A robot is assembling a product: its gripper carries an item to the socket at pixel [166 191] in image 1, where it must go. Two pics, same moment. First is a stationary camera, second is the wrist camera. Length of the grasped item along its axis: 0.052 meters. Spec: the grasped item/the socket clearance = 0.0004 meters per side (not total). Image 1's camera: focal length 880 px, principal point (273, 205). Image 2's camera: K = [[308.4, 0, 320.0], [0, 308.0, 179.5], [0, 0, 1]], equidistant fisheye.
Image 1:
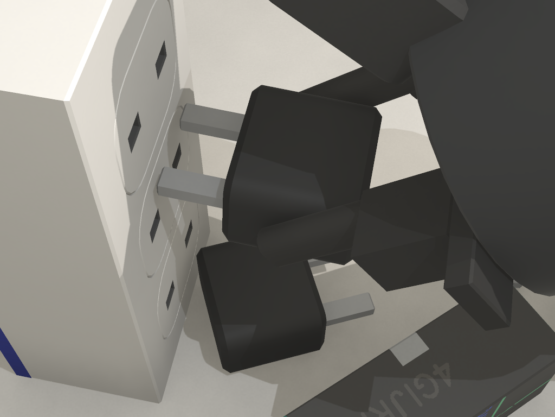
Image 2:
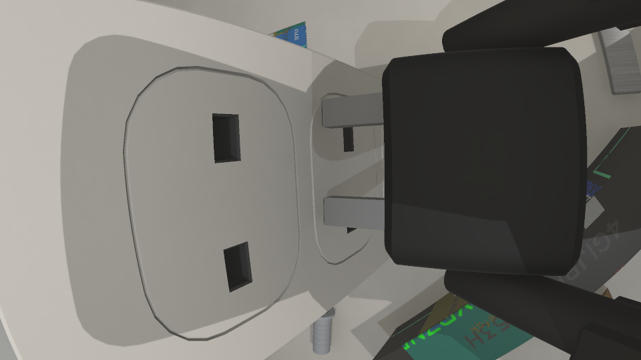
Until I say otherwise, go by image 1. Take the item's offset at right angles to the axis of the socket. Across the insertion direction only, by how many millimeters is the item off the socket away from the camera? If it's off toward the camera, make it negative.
-8.9 mm
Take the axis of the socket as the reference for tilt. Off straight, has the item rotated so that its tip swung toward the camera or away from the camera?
Toward the camera
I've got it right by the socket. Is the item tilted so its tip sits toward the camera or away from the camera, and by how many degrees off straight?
Tip toward the camera, 2°
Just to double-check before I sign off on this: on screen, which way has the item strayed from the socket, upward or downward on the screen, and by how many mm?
Upward, 11.8 mm
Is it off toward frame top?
Yes
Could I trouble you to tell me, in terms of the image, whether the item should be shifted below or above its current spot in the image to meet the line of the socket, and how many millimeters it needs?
Below, 11.8 mm
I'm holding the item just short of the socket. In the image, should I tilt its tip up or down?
Down
